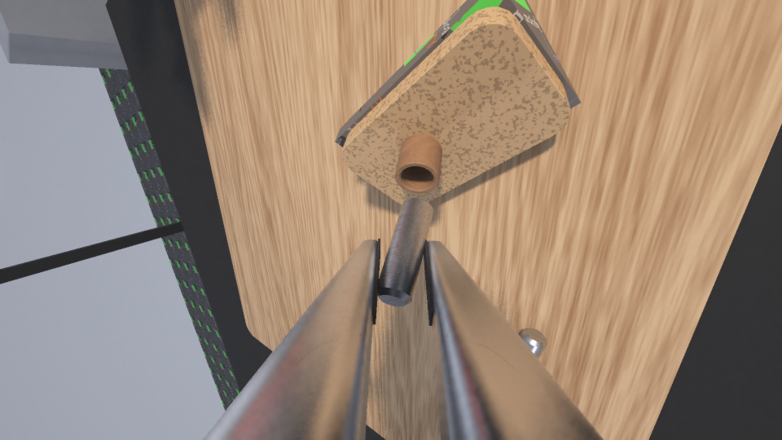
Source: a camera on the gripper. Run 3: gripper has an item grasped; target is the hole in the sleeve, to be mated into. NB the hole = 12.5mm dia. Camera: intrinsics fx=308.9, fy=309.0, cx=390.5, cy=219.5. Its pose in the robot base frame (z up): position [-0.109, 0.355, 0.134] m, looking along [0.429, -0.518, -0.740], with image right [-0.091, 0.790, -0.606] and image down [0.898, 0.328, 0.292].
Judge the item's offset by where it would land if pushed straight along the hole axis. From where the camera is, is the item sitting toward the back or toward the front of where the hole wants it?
front
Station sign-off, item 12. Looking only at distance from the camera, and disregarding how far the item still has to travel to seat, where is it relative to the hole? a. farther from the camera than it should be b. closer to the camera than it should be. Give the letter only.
b
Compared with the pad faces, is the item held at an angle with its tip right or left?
right
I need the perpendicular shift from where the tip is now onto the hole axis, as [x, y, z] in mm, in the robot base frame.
[1.4, -2.1, 0.3]
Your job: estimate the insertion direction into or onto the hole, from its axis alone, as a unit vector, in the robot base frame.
[-0.49, -0.43, -0.76]
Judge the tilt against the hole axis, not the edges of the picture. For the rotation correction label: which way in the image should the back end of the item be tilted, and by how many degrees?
Right, 5.9°
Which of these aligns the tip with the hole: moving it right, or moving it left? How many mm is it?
left, 1.9 mm
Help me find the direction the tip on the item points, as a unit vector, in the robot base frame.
[-0.50, -0.34, -0.80]
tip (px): (418, 205)
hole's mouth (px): (416, 179)
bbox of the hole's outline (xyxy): [400, 167, 433, 190]
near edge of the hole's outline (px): (418, 167)
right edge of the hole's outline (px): (433, 181)
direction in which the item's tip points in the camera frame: [0.26, -0.79, 0.55]
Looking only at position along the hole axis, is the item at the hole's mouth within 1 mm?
no
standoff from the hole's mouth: 13.5 mm
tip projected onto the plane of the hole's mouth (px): (422, 176)
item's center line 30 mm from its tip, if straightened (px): (407, 285)
